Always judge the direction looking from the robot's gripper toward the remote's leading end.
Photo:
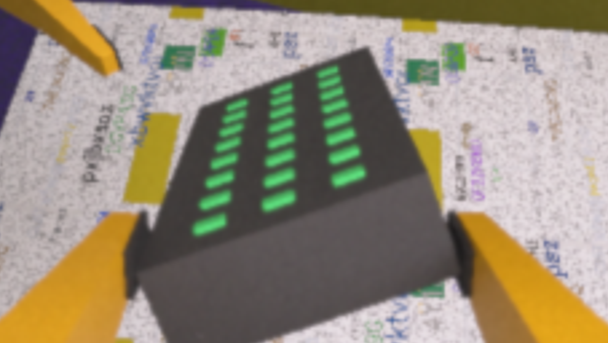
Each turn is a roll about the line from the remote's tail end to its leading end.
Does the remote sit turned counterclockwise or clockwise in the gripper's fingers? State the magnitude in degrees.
20° counterclockwise

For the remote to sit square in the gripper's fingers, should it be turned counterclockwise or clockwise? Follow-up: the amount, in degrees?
20° clockwise
